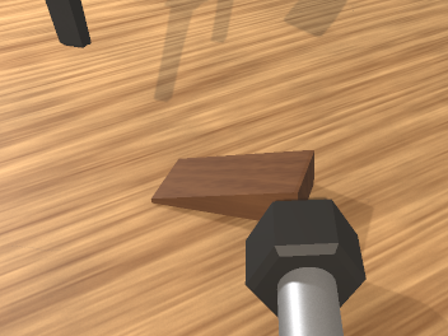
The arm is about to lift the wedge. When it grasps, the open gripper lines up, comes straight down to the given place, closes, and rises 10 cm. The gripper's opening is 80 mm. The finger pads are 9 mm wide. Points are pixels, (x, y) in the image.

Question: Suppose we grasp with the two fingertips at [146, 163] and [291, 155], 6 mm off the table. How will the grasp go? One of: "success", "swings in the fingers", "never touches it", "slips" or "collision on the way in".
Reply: slips
